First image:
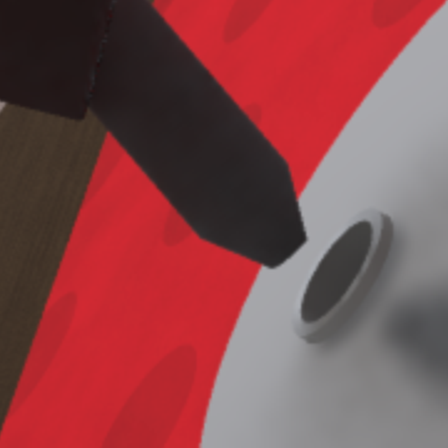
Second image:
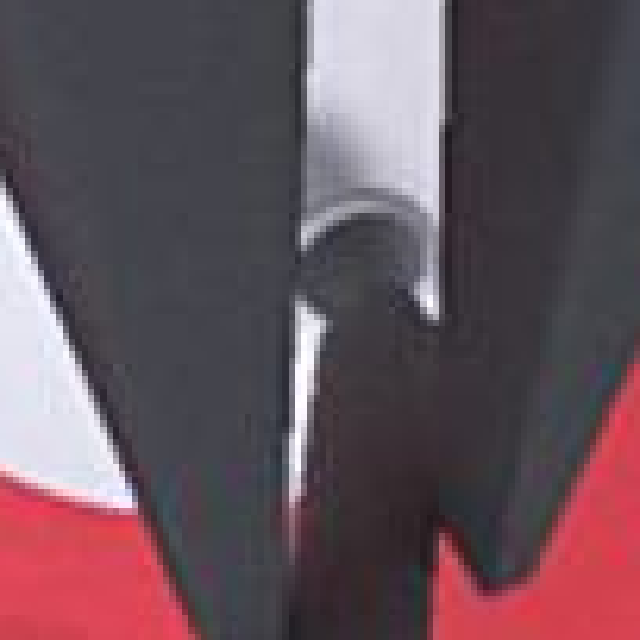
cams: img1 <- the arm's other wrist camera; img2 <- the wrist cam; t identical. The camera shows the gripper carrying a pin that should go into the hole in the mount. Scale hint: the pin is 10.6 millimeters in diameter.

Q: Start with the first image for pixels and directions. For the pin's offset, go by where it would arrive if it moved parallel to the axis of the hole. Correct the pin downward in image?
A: No
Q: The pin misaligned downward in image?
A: Yes
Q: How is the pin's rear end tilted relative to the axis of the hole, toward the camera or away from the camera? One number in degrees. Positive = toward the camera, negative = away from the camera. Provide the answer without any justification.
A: -9.2
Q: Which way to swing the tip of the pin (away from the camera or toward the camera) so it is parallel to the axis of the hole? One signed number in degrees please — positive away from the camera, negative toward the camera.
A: 9.2
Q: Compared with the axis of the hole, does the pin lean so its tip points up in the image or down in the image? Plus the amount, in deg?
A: down, 16.2 deg
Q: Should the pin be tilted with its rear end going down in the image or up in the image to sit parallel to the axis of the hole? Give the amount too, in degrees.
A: down, 16.2 deg
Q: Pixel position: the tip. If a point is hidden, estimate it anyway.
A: (289, 253)
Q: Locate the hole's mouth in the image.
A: (336, 271)
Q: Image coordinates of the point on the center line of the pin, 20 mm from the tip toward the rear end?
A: (145, 86)
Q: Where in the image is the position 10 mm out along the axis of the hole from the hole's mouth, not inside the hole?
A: (247, 212)
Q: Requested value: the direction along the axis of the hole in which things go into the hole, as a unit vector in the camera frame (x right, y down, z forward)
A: [0.82, 0.55, 0.13]
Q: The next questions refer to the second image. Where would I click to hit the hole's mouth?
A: (361, 270)
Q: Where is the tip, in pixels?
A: (389, 301)
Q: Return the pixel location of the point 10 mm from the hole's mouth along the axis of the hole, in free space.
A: (393, 344)
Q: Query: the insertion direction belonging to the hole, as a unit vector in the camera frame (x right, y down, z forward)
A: [-0.24, -0.65, 0.72]
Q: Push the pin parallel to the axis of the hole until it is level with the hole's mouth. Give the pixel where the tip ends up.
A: (374, 267)
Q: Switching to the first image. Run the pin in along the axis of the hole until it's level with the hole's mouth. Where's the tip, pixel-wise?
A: (331, 281)
